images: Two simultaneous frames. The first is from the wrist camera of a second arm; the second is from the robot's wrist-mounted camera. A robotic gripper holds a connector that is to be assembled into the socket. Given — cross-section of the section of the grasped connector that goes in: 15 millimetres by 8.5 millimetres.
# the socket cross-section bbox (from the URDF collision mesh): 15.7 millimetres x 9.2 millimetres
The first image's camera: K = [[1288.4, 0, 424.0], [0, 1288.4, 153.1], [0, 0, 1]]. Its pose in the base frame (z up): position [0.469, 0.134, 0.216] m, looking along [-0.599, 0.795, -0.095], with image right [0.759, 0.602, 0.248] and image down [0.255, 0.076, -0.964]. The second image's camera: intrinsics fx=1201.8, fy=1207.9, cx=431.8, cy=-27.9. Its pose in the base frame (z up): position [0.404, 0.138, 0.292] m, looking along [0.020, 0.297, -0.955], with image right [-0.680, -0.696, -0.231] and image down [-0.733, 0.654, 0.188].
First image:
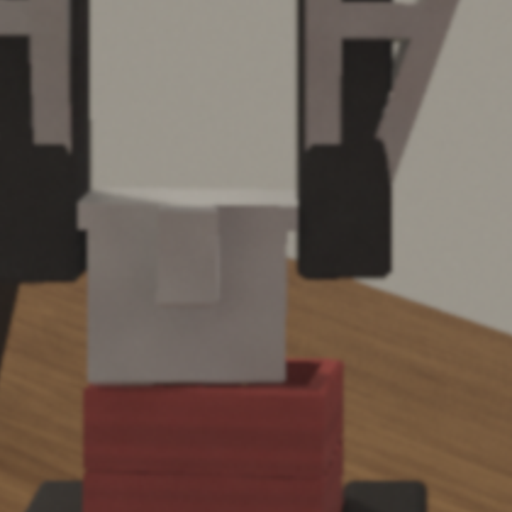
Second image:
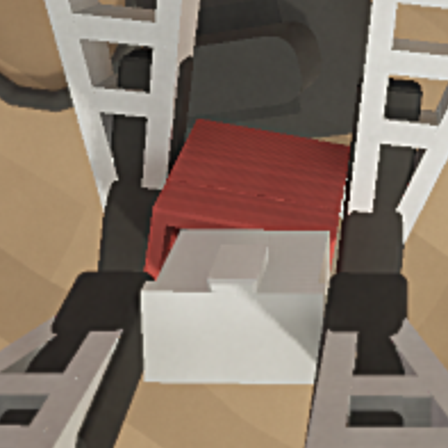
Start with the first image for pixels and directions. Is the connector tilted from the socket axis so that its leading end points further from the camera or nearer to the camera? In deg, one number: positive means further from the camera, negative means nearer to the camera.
3.2
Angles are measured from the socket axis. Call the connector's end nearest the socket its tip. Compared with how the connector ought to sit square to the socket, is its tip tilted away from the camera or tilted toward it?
Away from the camera
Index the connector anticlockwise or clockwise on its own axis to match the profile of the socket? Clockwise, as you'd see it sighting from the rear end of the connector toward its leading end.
Clockwise
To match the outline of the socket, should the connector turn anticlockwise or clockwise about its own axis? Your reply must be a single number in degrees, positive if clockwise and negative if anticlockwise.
10.3
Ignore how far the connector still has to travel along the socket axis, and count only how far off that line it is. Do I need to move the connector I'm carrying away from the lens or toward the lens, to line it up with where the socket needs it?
I need to move it away from the lens.
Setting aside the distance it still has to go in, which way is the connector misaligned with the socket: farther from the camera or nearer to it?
Nearer
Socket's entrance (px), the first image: (220, 370)
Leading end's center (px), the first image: (190, 369)
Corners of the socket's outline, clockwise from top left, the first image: (109, 380), (142, 356), (323, 361), (306, 386)
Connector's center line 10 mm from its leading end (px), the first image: (192, 247)
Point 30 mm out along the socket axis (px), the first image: (223, 3)
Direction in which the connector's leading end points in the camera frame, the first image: [-0.03, 0.99, 0.10]
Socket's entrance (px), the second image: (235, 278)
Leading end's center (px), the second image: (256, 267)
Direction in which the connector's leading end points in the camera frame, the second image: [0.01, -0.22, 0.98]
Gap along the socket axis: 0 mm
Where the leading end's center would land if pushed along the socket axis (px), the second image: (257, 265)
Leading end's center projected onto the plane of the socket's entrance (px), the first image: (190, 375)
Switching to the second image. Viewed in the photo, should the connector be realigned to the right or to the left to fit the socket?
Left
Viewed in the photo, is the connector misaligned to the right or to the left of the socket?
Right
